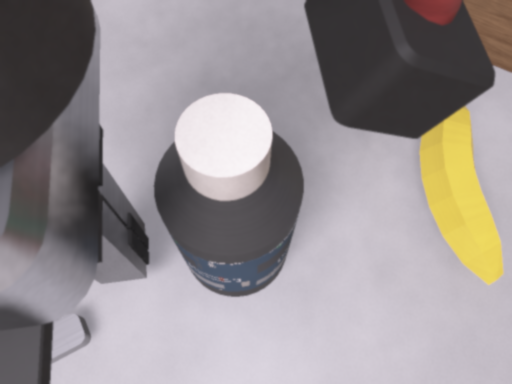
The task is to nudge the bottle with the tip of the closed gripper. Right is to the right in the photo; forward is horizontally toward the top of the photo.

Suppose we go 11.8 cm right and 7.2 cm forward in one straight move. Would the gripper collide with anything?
Yes.
